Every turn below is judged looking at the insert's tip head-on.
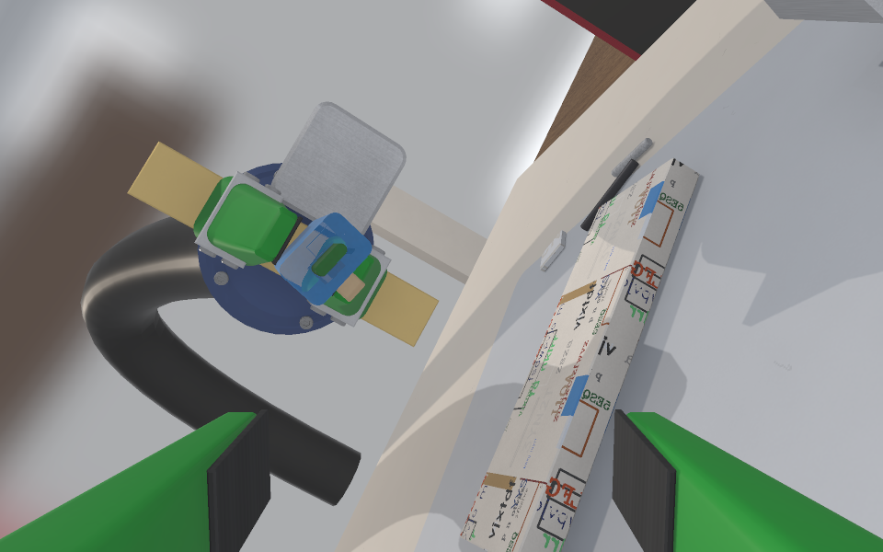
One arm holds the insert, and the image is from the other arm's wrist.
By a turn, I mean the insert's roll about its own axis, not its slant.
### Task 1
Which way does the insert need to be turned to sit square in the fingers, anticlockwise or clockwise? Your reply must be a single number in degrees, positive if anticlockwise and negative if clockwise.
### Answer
+14
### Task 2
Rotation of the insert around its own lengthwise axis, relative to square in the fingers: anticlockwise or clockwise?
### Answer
Clockwise
